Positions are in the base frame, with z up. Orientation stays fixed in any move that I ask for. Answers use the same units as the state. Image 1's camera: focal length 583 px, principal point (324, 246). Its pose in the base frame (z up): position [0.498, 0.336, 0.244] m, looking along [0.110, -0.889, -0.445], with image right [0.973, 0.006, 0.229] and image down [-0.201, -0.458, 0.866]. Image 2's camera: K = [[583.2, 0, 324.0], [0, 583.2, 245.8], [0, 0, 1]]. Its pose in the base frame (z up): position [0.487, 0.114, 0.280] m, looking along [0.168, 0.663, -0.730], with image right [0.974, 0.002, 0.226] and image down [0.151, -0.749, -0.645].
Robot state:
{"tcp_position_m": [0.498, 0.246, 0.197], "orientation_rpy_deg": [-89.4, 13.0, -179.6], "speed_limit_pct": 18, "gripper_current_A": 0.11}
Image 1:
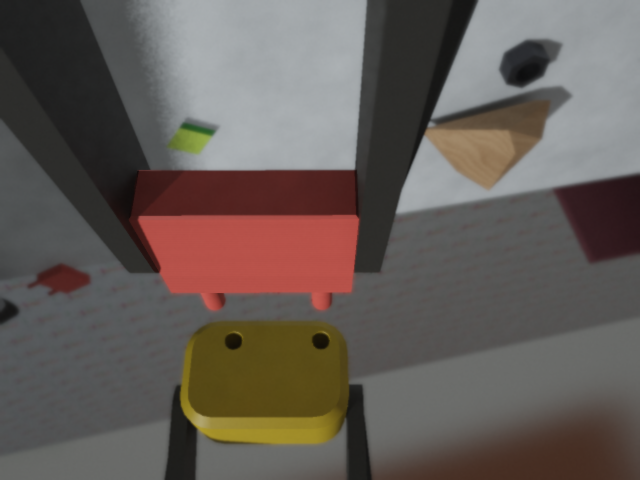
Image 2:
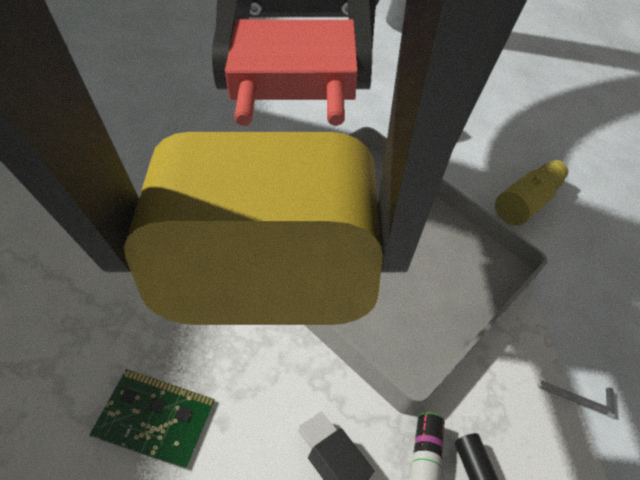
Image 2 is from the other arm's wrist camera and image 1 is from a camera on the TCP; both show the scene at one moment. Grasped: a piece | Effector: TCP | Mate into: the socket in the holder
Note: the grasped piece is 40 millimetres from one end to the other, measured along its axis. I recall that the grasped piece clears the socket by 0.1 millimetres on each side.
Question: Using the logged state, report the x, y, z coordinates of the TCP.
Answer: [0.498, 0.246, 0.197]
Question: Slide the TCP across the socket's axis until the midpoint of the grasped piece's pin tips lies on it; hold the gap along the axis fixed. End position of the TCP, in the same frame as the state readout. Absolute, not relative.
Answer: [0.498, 0.246, 0.196]
